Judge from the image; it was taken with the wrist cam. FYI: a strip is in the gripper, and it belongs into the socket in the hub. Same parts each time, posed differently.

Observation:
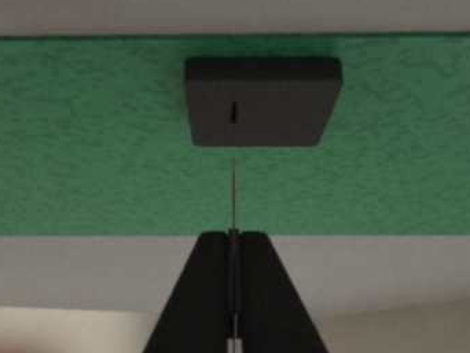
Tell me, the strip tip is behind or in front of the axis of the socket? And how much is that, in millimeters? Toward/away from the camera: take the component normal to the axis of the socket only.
0 mm
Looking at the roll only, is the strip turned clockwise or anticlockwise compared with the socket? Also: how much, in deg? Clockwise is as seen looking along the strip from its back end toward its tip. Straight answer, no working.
0 deg
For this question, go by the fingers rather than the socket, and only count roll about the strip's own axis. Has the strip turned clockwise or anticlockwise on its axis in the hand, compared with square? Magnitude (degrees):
0 deg
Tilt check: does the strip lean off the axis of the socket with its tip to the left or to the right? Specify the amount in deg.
0 deg
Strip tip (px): x=233, y=165

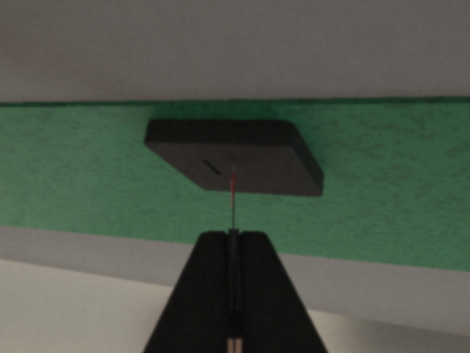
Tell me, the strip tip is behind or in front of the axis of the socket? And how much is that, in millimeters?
10 mm in front
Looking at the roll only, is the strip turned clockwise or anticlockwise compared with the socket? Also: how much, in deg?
19 deg clockwise
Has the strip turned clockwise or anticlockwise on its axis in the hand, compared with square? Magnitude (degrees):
0 deg
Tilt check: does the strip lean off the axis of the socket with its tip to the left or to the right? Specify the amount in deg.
8 deg left
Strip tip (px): x=233, y=165

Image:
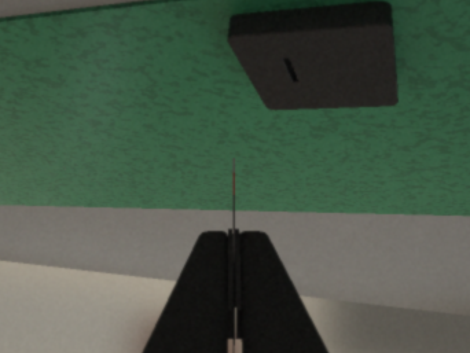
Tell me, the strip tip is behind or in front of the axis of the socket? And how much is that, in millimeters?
6 mm behind
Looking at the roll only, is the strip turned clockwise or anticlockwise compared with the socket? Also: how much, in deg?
17 deg clockwise
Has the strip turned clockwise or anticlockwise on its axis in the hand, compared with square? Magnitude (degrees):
0 deg
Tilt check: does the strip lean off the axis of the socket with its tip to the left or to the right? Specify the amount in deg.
5 deg left
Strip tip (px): x=233, y=164

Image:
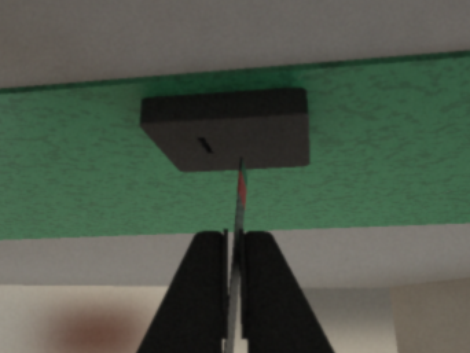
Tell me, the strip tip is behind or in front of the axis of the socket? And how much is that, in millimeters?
5 mm behind
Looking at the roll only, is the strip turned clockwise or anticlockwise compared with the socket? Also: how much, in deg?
0 deg
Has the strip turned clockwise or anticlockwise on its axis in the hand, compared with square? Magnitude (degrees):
8 deg anticlockwise
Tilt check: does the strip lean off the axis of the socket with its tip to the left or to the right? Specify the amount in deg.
6 deg right
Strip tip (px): x=243, y=167

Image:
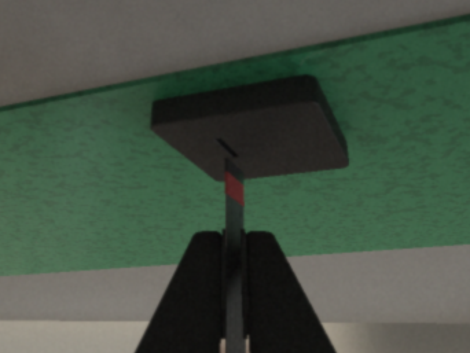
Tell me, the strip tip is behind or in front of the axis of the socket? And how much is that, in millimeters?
8 mm behind
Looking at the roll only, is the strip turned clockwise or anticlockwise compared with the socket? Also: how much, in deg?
0 deg
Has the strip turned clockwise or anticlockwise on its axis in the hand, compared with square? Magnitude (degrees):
21 deg anticlockwise
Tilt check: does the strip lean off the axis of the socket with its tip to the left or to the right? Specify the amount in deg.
0 deg
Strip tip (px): x=234, y=165

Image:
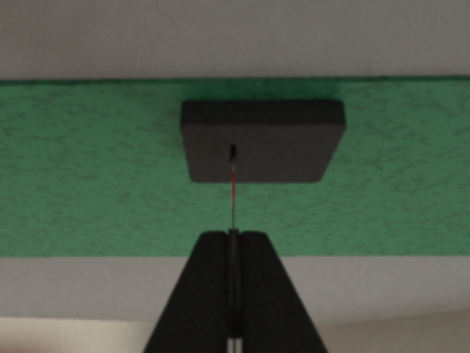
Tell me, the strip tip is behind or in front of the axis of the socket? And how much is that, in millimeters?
0 mm
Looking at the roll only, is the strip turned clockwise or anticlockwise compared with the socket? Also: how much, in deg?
0 deg
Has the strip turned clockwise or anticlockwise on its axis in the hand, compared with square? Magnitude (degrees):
0 deg
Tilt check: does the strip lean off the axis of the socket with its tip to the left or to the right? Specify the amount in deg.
0 deg
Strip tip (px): x=233, y=165

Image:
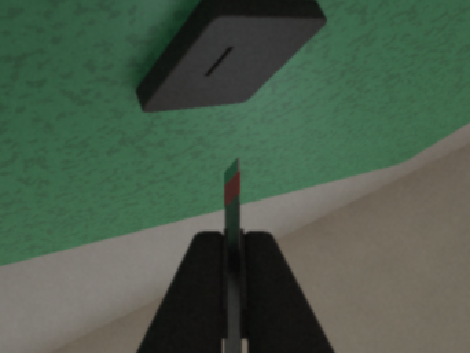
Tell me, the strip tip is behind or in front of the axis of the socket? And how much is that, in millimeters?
9 mm behind
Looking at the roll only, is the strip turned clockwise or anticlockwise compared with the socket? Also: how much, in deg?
16 deg anticlockwise
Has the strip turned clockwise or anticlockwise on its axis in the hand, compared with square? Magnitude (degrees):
16 deg clockwise
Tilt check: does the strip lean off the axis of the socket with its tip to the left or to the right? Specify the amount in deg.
21 deg right
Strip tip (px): x=231, y=165

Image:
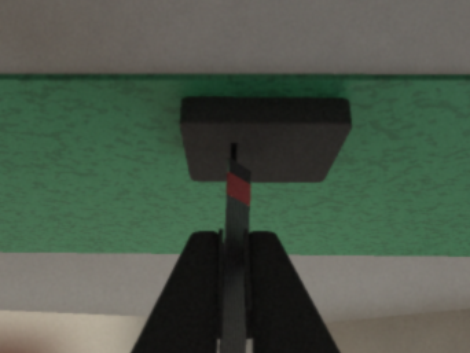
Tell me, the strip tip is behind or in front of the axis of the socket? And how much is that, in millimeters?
4 mm behind
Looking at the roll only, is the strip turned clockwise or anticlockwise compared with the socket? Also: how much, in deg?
27 deg anticlockwise
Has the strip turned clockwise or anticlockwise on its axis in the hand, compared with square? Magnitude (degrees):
27 deg anticlockwise
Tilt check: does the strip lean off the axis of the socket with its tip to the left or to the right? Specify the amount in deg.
2 deg right
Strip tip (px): x=239, y=164
